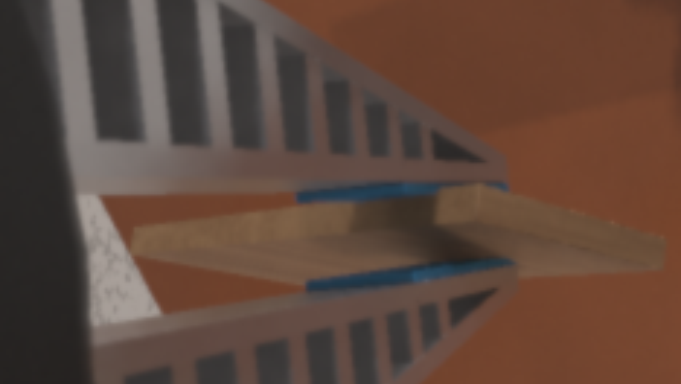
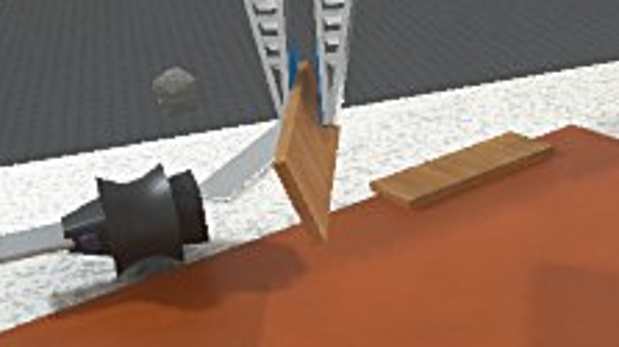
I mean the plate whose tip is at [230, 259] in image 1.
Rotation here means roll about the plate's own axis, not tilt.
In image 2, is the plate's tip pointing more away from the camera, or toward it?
toward
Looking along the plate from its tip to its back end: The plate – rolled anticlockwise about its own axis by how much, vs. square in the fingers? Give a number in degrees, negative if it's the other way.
17
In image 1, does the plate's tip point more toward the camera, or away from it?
away
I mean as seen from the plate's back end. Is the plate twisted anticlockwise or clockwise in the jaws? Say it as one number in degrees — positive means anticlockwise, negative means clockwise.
-17
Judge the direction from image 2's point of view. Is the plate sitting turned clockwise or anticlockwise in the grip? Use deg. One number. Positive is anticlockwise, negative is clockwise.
17
